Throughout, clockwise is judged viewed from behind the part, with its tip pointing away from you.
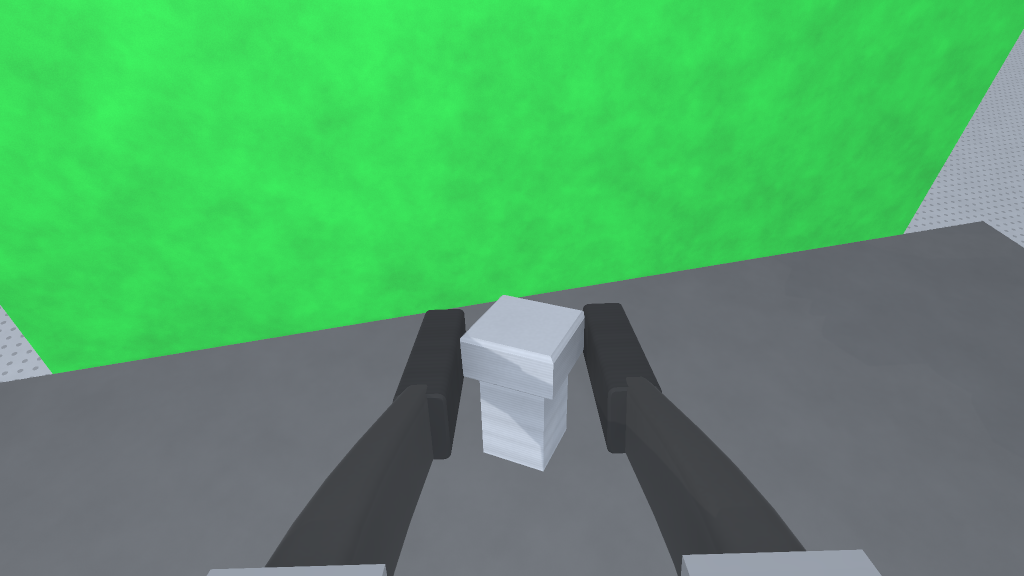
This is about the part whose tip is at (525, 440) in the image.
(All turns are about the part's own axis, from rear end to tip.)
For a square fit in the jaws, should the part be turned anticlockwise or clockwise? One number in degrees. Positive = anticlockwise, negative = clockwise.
25
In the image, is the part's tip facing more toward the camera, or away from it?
away
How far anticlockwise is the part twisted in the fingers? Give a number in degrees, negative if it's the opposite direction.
-25
